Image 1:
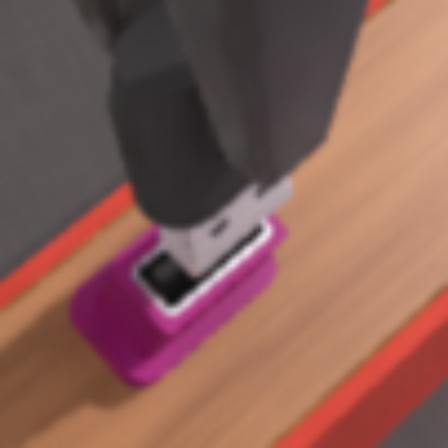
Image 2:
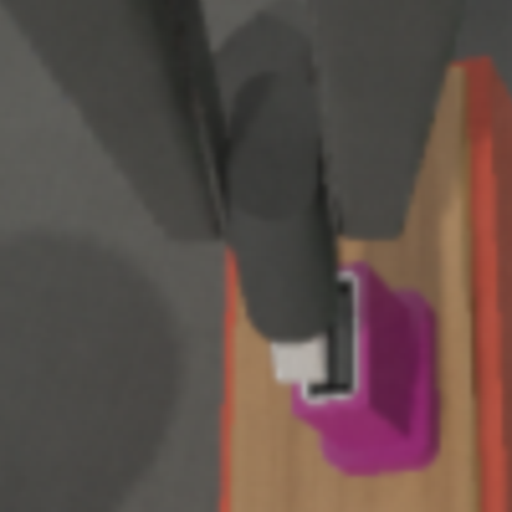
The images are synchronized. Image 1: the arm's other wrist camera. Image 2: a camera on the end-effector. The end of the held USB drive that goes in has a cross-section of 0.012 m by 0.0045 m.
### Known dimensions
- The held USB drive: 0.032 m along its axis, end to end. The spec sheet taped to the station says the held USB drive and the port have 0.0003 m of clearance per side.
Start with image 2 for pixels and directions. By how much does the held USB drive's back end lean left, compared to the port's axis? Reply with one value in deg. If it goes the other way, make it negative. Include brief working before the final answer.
Tip at [303, 325]
30 mm back along its center line: [276, 158]
If it were straight, that would be at [159, 198]
The difference has a component of 108.2 px right
At about 11.62 px/mm, that's 108.2 / 11.62 = 9.3 mm
Its back end leans asin(9.3 / 30) = 18° that way, so its tip points left
Answer: -18

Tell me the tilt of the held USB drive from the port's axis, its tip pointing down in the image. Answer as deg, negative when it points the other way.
+5
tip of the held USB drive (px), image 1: [228, 220]
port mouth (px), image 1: [202, 251]
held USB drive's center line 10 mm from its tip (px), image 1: [220, 169]
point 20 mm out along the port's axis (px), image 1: [249, 189]
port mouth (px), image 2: [330, 337]
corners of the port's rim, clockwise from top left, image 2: [307, 283], [353, 276], [353, 393], [306, 399]
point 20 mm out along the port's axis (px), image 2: [248, 264]
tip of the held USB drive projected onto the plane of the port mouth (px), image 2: [330, 349]
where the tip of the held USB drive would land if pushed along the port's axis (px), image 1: [212, 241]
